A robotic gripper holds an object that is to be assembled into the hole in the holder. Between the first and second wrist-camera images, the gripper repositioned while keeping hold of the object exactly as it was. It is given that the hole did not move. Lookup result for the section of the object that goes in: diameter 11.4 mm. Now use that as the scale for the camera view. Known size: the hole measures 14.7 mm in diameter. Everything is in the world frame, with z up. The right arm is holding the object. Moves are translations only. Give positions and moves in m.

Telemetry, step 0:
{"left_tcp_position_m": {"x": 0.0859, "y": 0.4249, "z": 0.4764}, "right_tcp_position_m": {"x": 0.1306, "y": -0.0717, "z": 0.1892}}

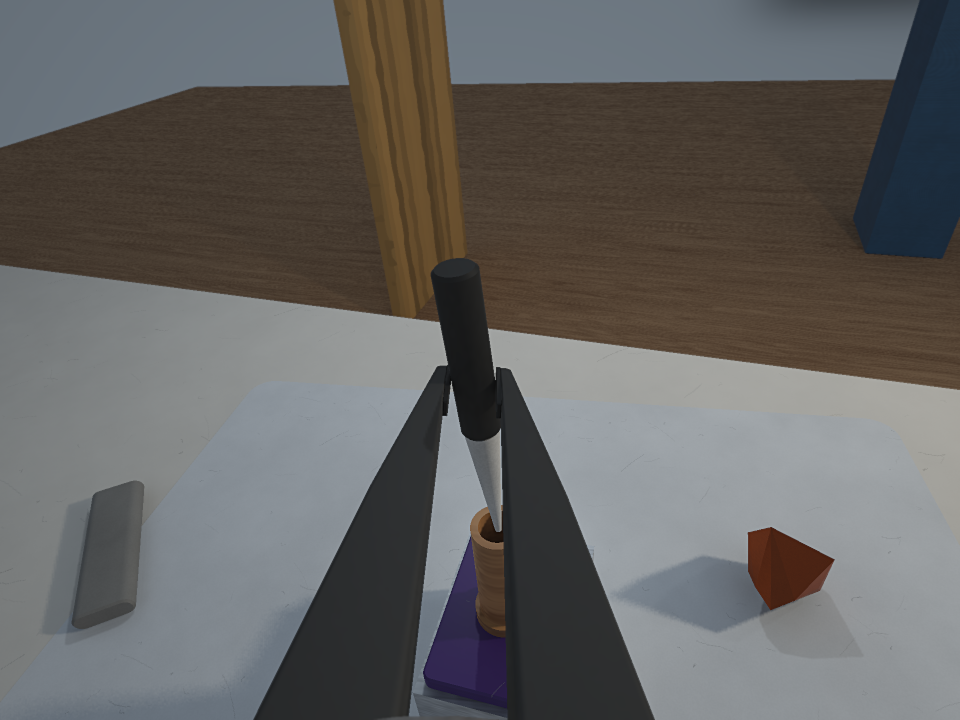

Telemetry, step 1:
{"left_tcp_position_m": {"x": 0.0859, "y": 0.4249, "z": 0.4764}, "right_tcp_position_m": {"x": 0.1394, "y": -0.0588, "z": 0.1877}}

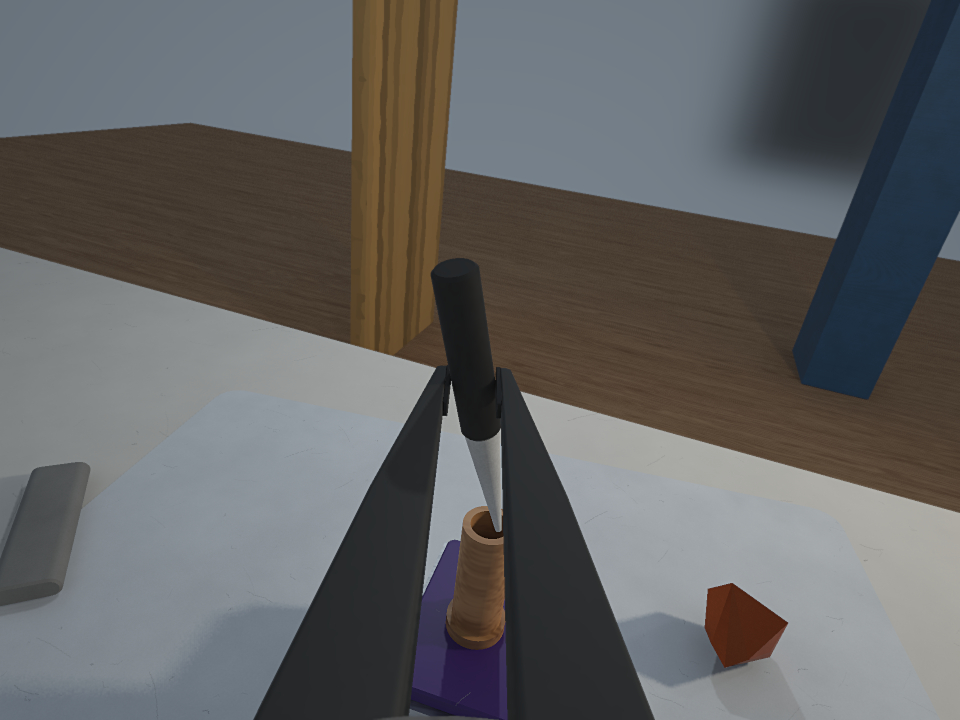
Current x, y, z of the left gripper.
{"x": 0.0859, "y": 0.4249, "z": 0.4764}
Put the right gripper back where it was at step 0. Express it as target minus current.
{"x": -0.0088, "y": -0.0129, "z": 0.0015}
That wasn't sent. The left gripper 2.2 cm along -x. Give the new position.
{"x": 0.0639, "y": 0.4249, "z": 0.4764}
